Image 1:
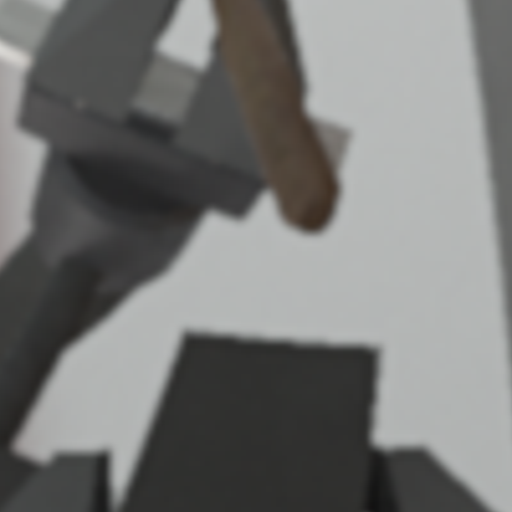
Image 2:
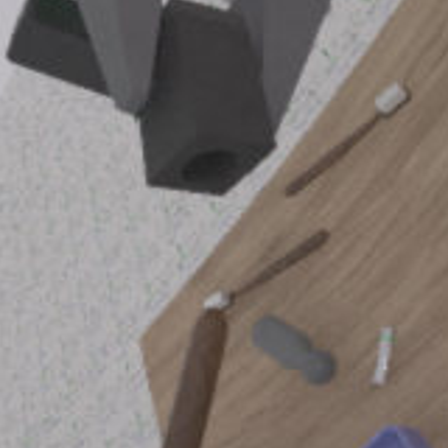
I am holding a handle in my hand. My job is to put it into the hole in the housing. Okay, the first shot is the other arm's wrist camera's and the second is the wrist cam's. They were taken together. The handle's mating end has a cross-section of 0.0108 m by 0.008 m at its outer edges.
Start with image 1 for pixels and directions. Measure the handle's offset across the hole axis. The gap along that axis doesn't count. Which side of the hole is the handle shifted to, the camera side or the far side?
The camera side, 8 mm.
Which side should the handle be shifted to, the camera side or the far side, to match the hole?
The far side, 8 mm.
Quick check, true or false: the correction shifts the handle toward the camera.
False
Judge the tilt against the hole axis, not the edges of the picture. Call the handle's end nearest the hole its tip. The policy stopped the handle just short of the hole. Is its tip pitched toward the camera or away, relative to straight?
Its tip is pitched away from the camera.
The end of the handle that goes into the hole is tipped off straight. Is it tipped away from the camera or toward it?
away
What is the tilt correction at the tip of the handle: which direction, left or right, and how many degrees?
Left, 20°
